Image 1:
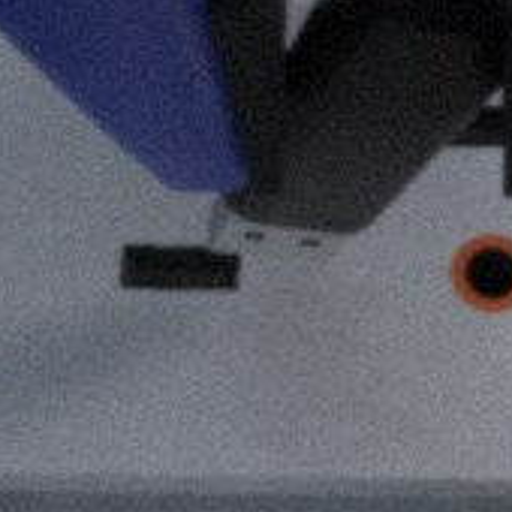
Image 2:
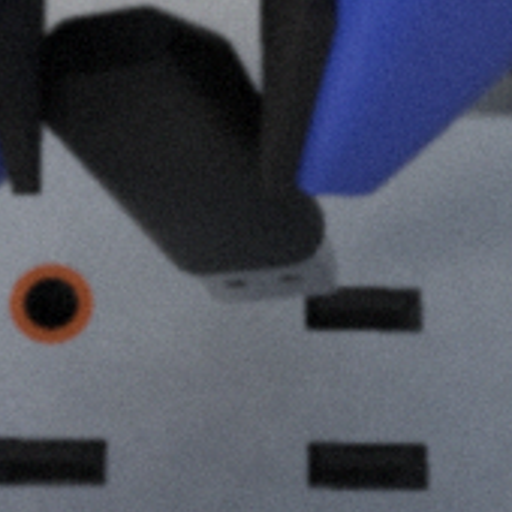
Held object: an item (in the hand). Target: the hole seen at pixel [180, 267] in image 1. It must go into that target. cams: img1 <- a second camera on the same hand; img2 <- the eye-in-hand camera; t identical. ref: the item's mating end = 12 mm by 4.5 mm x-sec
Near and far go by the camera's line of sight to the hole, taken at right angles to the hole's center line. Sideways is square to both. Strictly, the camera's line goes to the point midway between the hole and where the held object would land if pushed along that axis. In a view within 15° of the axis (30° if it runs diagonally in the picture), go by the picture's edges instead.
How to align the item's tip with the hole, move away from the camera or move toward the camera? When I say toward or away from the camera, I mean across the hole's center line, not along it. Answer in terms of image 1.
Away
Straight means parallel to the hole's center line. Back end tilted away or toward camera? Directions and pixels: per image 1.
toward
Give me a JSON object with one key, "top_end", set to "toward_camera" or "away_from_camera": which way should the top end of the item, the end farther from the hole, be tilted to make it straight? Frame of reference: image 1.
{"top_end": "away_from_camera"}
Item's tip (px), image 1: x=268, y=235
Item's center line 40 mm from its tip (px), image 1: x=400, y=57
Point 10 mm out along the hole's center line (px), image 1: x=164, y=234
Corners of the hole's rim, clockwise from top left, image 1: x=122, y=244, x=241, y=246, x=239, y=291, x=118, y=289
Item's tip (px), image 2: x=276, y=278
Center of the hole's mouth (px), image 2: x=363, y=309
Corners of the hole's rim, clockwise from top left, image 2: x=304, y=285, x=421, y=287, x=423, y=332, x=304, y=330
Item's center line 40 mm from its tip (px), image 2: x=145, y=96
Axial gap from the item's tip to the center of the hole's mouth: 10 mm
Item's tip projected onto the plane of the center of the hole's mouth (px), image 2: x=267, y=308
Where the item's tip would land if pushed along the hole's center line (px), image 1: x=277, y=268
